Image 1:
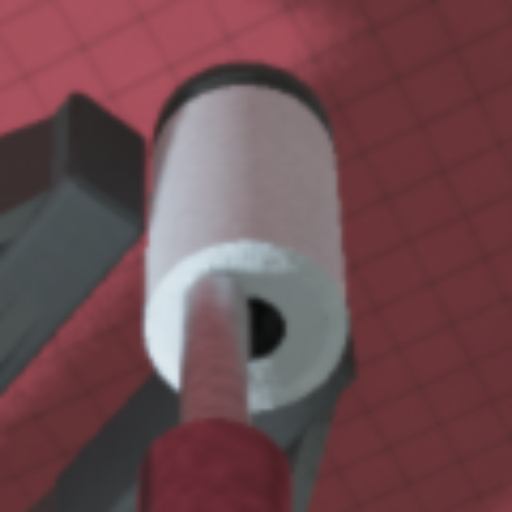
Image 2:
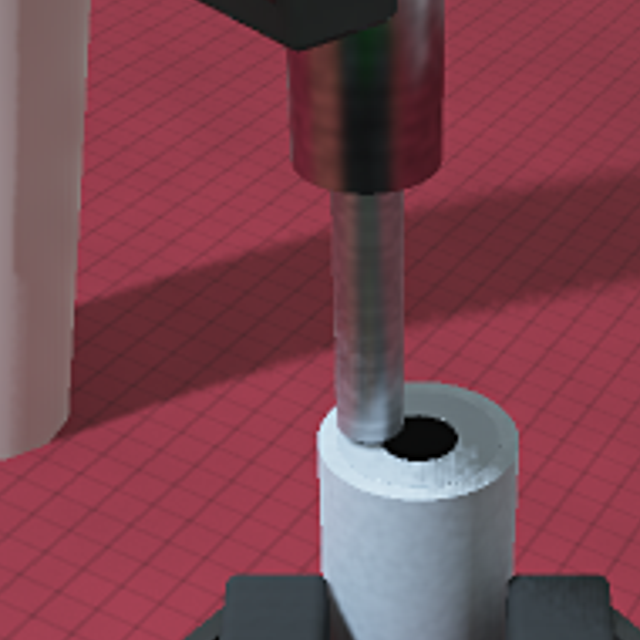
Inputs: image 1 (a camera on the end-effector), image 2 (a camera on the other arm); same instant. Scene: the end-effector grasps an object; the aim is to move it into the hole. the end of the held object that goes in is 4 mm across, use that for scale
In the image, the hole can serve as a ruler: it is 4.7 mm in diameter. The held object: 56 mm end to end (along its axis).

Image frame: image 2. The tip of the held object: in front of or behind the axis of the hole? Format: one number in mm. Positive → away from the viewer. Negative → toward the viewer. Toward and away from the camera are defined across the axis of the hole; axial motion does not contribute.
0.6
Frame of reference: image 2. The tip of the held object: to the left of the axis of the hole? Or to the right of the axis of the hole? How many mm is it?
2.9 mm left
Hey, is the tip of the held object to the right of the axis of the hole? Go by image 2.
No
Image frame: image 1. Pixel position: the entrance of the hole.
(246, 329)
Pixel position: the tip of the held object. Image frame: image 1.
(214, 298)
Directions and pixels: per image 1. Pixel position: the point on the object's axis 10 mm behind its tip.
(214, 395)
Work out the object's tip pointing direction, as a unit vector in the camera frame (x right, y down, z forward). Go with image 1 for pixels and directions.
[0.02, -0.65, 0.76]
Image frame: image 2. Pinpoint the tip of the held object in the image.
(370, 430)
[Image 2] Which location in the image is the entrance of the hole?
(418, 438)
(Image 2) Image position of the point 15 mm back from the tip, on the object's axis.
(367, 207)
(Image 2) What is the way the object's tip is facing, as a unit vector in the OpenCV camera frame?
[-0.01, 0.75, 0.67]
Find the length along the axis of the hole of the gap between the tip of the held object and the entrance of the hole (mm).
0.1
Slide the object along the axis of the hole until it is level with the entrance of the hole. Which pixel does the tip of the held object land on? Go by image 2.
(370, 433)
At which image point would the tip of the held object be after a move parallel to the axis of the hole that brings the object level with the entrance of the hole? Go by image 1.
(214, 296)
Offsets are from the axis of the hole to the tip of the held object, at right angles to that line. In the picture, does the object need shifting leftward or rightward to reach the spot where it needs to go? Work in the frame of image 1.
It needs shifting rightward.
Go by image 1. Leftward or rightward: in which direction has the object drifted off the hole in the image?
Leftward
